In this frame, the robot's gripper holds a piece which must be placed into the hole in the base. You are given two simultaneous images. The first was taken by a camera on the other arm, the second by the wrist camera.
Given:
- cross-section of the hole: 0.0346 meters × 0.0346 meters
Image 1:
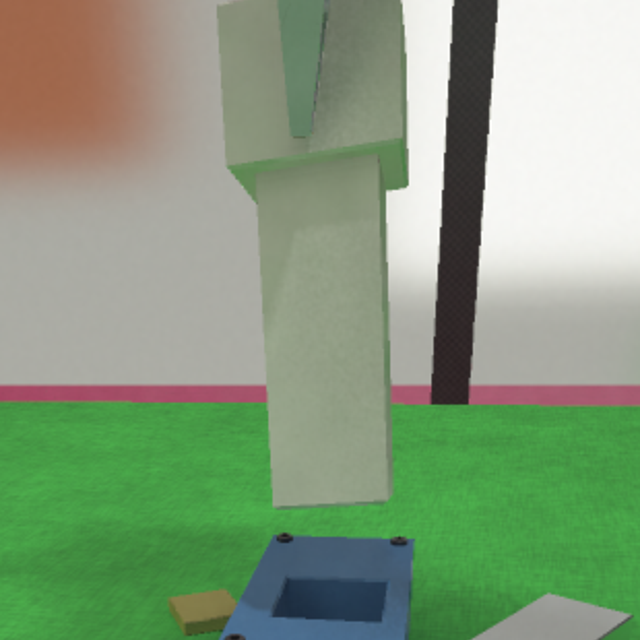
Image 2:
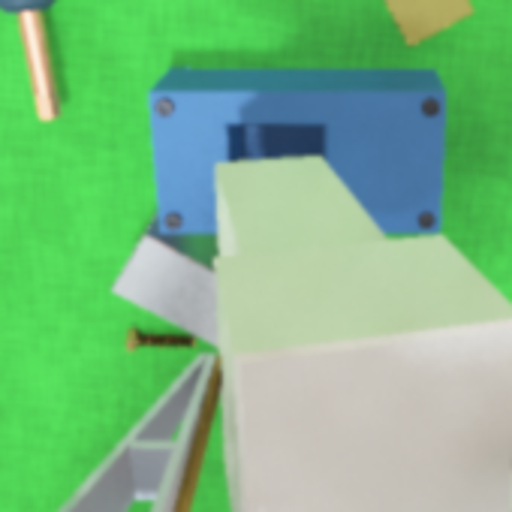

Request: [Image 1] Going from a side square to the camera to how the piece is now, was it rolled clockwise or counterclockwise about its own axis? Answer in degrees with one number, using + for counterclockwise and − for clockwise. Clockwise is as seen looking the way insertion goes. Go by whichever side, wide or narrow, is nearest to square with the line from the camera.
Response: -6.5

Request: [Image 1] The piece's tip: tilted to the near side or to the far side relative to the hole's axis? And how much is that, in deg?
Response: Near side, 13.4 degrees

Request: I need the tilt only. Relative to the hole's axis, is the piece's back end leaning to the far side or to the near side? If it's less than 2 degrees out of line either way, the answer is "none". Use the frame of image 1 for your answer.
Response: Far side

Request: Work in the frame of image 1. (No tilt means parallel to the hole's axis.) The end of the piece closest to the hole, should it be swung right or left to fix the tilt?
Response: It should be swung left.
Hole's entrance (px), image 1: (331, 597)
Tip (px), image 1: (335, 503)
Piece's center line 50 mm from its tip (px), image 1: (329, 338)
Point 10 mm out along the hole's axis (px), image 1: (331, 569)
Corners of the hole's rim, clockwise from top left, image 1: (287, 576), (387, 580), (381, 621), (271, 615)
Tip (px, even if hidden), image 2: (269, 209)
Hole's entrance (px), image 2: (277, 171)
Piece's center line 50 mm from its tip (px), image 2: (296, 267)
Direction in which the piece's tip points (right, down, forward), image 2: [-0.25, -0.24, 0.94]
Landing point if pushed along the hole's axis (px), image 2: (277, 174)
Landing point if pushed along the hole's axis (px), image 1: (334, 597)
